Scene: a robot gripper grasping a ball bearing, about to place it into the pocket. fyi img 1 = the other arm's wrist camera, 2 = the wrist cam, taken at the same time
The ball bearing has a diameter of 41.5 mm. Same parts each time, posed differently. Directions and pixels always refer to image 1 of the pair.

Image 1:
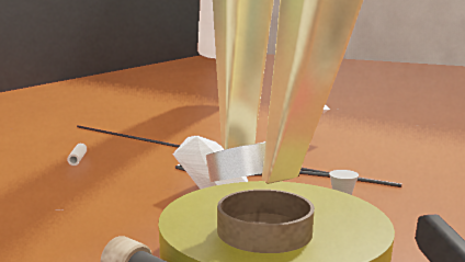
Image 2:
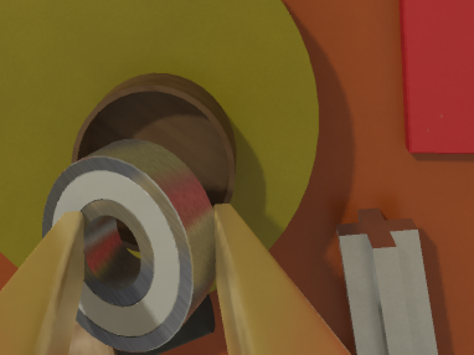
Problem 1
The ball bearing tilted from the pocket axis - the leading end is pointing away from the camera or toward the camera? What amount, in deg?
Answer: 19 deg toward
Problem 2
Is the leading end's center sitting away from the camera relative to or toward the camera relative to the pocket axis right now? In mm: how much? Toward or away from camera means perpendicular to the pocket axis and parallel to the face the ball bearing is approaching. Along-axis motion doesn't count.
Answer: 4 mm toward
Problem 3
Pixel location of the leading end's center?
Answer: (254, 174)
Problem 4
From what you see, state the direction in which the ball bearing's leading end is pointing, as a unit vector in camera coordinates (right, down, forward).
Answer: [0.17, 0.99, 0.01]

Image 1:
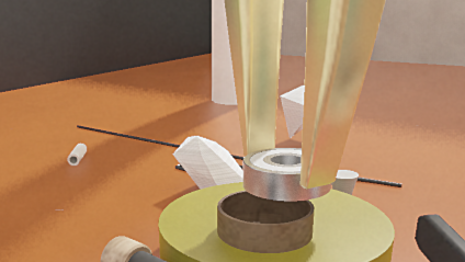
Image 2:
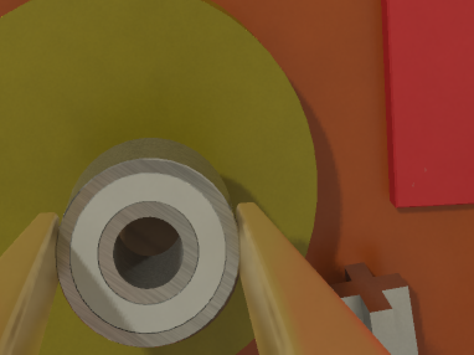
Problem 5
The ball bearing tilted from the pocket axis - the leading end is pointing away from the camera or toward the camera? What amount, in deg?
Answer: 0 deg
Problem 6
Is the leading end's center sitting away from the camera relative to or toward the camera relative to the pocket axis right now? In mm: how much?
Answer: 8 mm away
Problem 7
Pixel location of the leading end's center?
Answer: (286, 185)
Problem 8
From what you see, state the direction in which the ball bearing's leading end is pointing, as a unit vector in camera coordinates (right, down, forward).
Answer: [0.06, 0.93, 0.36]

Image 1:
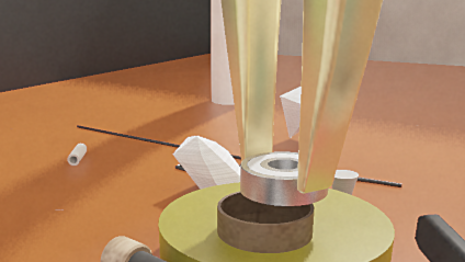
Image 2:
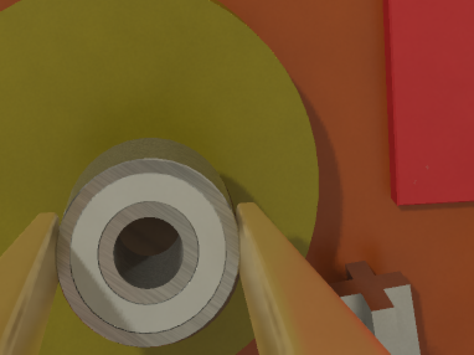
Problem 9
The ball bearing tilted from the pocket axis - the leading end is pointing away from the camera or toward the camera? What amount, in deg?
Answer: 0 deg
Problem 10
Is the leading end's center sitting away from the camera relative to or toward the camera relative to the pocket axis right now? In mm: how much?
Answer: 7 mm away
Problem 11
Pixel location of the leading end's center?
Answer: (283, 189)
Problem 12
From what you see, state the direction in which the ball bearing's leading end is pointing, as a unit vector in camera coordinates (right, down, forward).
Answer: [0.06, 0.93, 0.37]

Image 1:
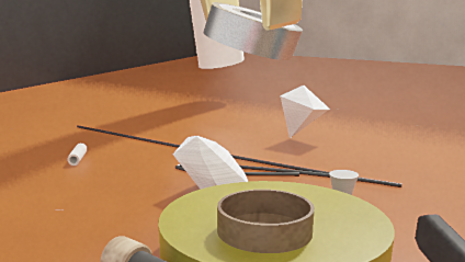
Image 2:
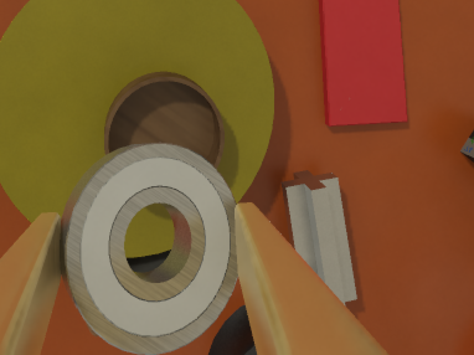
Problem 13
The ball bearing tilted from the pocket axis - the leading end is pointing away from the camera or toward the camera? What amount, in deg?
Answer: 2 deg away
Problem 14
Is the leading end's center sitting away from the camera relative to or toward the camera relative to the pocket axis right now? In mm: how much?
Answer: 9 mm away
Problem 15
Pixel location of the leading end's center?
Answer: (247, 44)
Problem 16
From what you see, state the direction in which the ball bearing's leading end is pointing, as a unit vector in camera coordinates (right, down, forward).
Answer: [-0.25, 0.86, 0.44]
